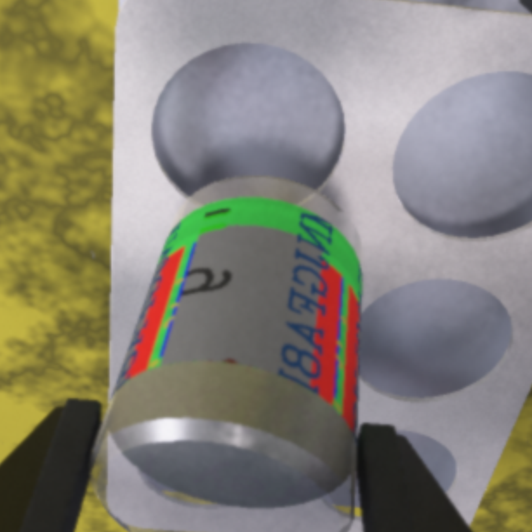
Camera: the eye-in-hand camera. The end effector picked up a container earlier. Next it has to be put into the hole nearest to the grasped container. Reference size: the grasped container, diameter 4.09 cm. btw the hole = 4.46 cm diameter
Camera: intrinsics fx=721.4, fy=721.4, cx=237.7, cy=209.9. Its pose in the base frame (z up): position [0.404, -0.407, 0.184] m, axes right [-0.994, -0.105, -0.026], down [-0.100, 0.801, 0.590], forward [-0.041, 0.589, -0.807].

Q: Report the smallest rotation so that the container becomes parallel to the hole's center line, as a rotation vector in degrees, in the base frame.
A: [9, -7, -1]
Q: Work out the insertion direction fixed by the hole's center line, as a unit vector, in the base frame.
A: [0.00, 0.08, -1.00]
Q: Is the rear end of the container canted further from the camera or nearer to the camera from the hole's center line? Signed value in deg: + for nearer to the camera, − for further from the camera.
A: -8
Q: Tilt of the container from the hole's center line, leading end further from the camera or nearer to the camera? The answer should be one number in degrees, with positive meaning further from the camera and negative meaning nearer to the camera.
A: -8
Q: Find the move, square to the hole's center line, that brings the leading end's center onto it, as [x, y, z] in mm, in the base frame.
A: [5.5, -13.9, -1.1]
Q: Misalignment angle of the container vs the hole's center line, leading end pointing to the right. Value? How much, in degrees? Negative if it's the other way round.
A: +8
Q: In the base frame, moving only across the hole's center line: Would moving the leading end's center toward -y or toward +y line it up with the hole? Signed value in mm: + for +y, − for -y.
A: -13.9
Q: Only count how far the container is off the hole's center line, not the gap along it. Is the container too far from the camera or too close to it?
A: Too far from the camera, by 14.5 mm.
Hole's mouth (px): (248, 137)
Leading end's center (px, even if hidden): (265, 247)
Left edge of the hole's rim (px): (151, 138)
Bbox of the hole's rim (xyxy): [151, 42, 345, 219]
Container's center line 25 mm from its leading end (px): (249, 337)
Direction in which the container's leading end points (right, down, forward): [0.15, -0.63, 0.76]
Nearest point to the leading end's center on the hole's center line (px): (247, 187)
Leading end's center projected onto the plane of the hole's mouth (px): (264, 192)
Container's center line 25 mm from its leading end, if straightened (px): (267, 324)
